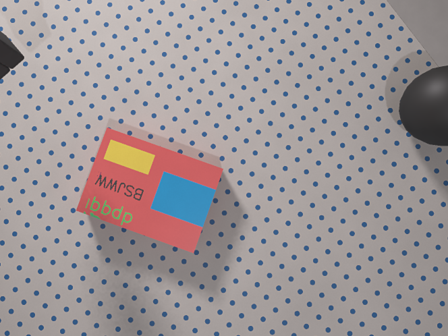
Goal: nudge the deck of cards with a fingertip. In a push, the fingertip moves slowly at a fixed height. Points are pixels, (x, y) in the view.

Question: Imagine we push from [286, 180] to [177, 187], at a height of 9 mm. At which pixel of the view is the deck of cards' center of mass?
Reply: [151, 189]

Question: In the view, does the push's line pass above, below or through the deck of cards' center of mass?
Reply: Through it

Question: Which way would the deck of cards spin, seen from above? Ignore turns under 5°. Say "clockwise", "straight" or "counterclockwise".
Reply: straight
